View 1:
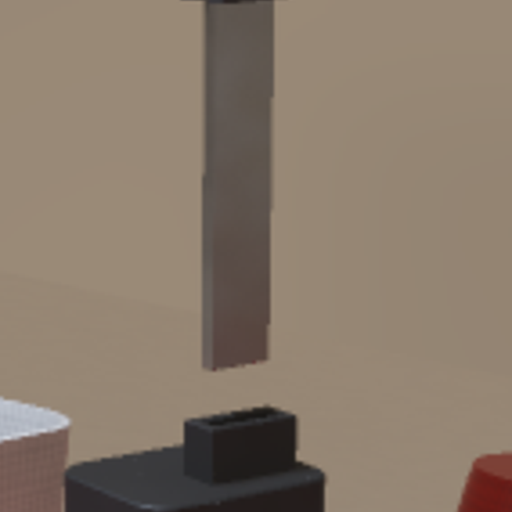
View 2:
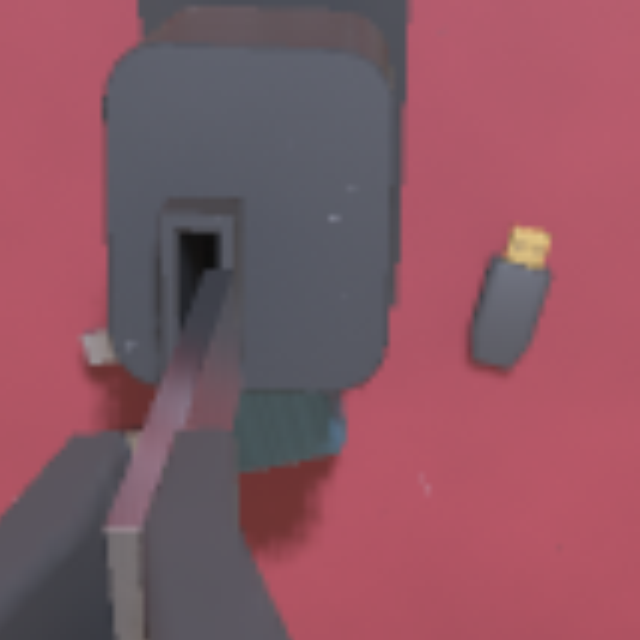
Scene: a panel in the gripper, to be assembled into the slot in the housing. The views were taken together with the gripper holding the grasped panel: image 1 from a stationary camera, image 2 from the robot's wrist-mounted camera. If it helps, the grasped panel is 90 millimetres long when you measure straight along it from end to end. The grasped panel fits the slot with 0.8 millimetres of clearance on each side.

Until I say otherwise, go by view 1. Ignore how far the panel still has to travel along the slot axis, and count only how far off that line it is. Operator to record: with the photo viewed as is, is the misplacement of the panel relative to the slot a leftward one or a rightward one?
Leftward
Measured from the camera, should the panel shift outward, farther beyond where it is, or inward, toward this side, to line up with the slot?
Inward
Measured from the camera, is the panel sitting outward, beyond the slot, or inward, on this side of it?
Outward
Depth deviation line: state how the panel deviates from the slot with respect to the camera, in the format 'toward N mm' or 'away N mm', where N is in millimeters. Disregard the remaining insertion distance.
away 4 mm
